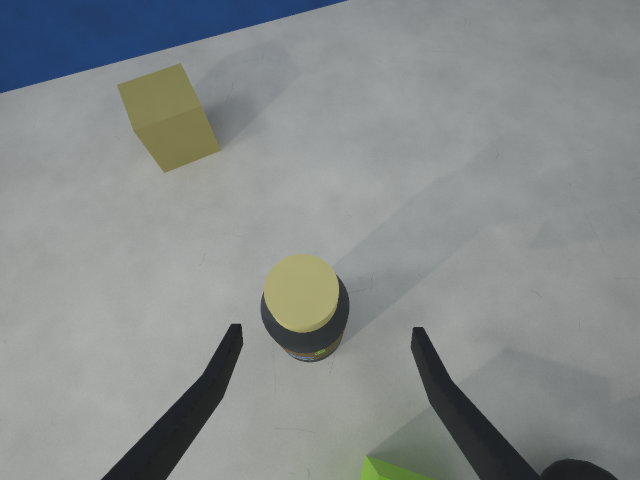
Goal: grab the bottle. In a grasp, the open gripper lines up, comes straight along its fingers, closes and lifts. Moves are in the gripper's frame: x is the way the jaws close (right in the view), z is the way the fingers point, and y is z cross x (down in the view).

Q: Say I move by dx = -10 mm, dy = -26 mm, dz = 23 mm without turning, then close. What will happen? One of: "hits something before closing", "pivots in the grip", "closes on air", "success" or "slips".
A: success

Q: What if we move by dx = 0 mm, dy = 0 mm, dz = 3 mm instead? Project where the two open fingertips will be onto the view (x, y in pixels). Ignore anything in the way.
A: [243, 331] and [410, 334]

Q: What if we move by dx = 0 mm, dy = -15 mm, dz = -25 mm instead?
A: [222, 342] and [432, 346]

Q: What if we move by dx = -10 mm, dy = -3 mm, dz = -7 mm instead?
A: [213, 338] and [391, 341]

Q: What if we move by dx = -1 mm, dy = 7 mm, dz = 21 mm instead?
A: [251, 319] and [398, 322]

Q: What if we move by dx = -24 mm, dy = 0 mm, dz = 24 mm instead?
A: [205, 303] and [350, 306]

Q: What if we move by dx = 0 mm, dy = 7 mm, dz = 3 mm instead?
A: [245, 343] and [408, 346]

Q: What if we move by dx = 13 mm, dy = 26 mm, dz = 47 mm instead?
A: [286, 323] and [411, 326]

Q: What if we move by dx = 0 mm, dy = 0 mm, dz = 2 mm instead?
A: [243, 331] and [410, 335]
